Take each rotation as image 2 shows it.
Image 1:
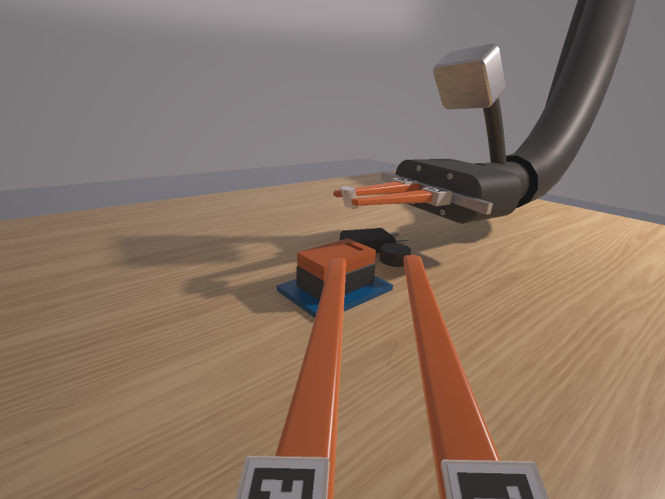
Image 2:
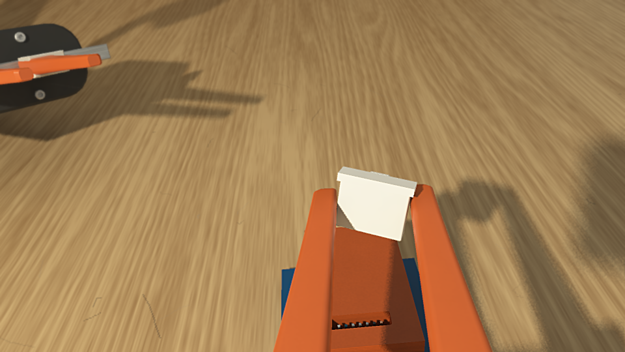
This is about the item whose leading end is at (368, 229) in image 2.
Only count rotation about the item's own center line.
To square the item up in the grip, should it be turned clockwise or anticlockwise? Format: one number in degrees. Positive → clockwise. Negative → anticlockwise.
-13
